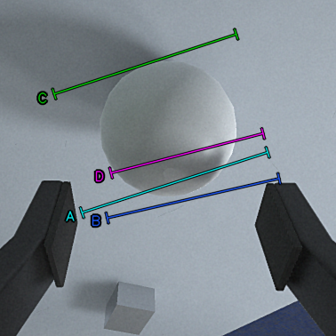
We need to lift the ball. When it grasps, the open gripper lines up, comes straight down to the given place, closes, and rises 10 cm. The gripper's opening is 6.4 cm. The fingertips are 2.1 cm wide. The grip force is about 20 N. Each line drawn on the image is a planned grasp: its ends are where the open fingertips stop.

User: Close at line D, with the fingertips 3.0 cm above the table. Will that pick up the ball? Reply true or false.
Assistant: true
